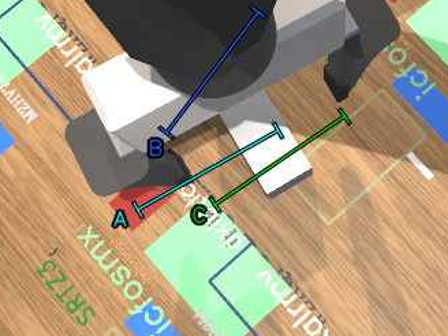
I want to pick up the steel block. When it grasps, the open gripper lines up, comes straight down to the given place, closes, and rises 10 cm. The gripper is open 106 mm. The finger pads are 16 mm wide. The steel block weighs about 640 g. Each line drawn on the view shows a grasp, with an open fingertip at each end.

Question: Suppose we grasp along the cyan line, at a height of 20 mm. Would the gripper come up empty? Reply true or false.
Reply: true
